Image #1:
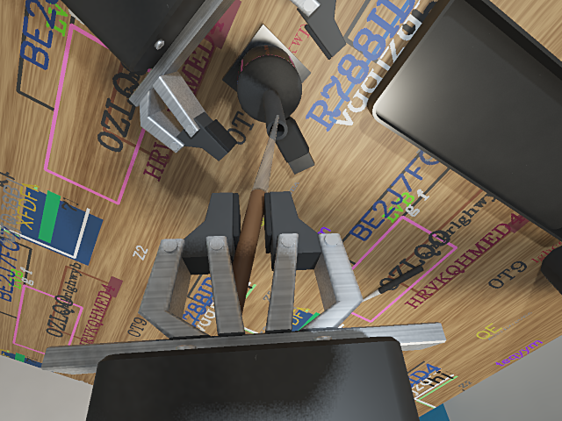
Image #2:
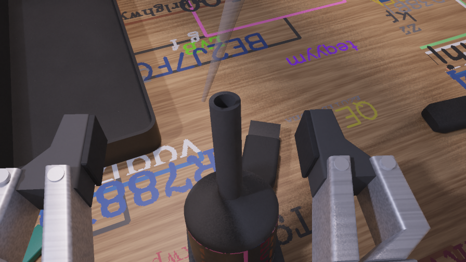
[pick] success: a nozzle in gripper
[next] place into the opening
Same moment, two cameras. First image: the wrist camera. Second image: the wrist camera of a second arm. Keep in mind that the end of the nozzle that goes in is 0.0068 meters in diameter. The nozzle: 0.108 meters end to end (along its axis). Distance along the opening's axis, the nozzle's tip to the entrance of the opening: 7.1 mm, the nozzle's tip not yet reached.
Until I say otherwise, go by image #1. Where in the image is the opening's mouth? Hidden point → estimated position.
(277, 130)

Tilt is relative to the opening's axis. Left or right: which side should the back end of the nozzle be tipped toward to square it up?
Right

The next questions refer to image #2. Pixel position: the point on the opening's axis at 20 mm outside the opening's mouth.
(221, 52)

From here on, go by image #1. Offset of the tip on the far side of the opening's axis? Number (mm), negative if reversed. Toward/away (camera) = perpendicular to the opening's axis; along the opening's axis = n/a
-11

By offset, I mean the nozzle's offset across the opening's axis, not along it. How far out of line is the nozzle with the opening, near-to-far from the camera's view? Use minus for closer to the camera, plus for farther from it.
-11 mm

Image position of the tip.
(277, 115)

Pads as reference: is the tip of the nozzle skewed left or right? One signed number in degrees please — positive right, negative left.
12

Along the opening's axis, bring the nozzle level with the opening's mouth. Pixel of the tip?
(276, 110)

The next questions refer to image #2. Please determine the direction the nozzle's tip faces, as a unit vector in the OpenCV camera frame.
[-0.30, 0.73, 0.61]

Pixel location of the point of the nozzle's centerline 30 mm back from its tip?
(229, 18)

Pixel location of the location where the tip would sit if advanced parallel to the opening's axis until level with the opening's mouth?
(205, 117)

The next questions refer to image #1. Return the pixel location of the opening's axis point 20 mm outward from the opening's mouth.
(280, 146)

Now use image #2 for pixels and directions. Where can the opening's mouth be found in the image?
(224, 100)

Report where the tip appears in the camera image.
(203, 101)

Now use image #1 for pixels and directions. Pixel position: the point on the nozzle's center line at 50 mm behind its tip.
(260, 188)

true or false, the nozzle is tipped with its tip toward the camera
true

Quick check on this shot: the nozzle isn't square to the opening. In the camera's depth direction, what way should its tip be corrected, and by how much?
Away from the camera, 12°
